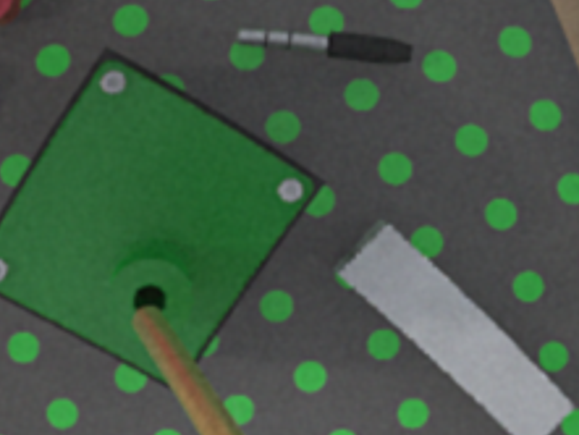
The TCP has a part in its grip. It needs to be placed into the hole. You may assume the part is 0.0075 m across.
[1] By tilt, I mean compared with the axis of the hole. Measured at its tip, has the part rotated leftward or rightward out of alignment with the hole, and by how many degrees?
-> Leftward, 15°

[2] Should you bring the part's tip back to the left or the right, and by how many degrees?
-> The right, 15°

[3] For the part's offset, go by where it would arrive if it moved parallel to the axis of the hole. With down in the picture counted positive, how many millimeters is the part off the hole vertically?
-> 2.7 mm

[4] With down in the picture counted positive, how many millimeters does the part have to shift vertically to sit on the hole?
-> -2.7 mm

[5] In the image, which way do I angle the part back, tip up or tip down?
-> Tip down

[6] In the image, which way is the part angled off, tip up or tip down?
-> Tip up
